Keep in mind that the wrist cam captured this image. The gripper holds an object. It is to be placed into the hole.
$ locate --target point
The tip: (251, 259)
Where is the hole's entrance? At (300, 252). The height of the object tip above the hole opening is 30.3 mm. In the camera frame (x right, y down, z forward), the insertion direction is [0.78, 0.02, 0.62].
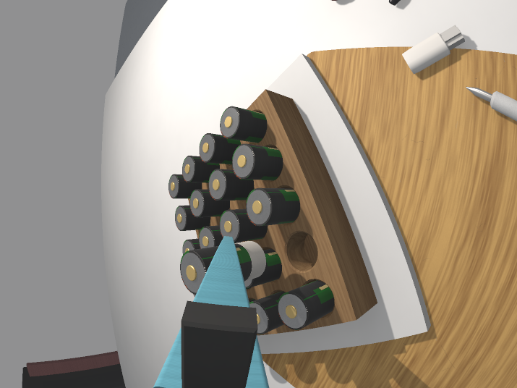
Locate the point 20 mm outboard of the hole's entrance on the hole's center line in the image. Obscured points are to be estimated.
(281, 256)
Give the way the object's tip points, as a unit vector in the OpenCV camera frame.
[0.71, 0.03, 0.70]
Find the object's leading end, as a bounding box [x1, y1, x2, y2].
[238, 240, 266, 277]
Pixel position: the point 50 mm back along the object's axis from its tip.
(192, 272)
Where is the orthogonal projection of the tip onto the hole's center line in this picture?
(271, 259)
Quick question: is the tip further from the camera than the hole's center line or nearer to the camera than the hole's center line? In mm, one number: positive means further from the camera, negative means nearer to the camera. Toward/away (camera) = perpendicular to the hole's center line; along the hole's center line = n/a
18.5
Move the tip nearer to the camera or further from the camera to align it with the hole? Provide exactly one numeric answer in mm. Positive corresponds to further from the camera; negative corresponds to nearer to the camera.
-18.5
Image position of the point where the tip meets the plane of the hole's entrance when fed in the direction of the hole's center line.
(281, 253)
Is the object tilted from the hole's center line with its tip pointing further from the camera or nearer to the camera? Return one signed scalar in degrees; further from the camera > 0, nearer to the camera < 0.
5.9
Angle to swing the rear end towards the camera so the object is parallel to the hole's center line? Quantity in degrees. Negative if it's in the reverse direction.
-5.9
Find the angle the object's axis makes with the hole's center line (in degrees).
6.1 degrees
